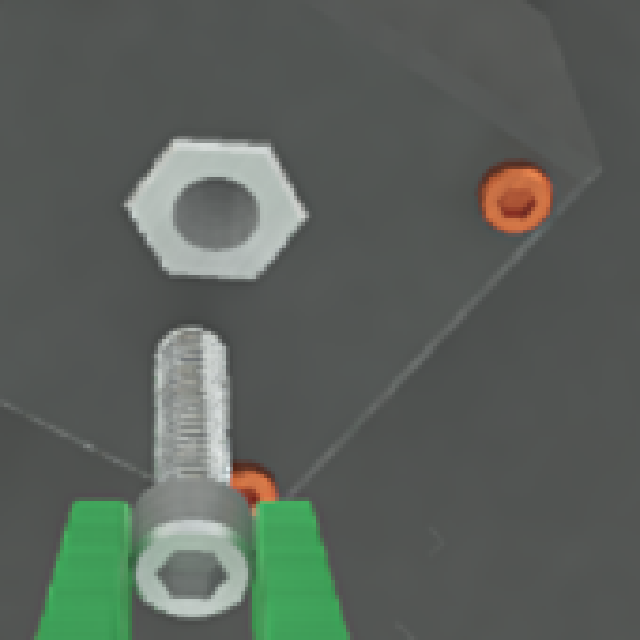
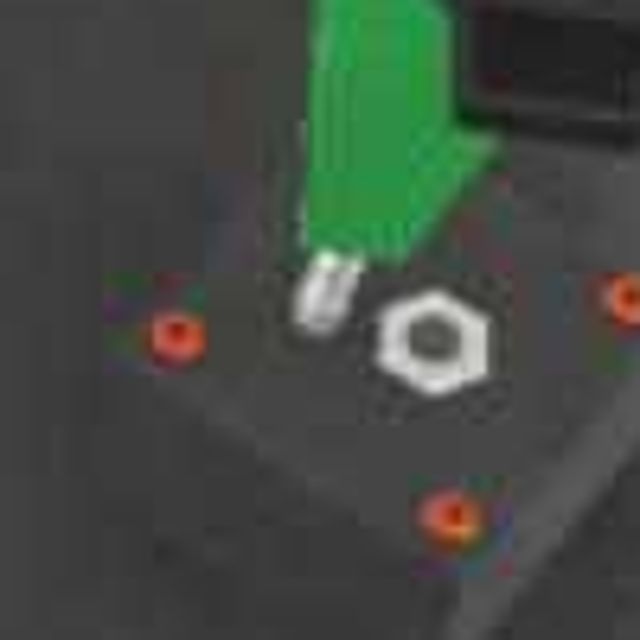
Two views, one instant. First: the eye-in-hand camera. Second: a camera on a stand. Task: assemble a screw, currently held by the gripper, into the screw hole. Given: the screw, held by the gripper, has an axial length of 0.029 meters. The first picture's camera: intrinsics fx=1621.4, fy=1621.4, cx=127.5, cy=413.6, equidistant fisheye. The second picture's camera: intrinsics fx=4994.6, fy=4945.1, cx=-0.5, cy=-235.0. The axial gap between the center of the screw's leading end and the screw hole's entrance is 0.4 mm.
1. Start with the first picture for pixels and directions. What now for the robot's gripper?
Swing the screw's tail end 4° further from the camera, pivoting on its tip. Move the screw 1.7 mm to the right and 14.2 mm nearer to the camera. Then slide it straight in.
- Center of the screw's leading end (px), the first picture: (191, 354)
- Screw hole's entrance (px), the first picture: (216, 214)
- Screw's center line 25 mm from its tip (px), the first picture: (192, 540)
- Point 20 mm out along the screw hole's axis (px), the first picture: (212, 365)
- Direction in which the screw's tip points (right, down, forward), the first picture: [0.03, -0.58, 0.81]
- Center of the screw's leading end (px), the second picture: (317, 313)
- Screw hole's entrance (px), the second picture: (434, 339)
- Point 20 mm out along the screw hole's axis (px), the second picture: (459, 246)
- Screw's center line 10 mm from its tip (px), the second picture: (333, 269)
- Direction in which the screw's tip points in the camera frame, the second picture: [-0.15, 0.60, 0.78]
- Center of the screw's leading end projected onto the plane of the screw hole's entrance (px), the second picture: (316, 315)
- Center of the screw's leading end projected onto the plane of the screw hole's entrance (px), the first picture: (191, 351)
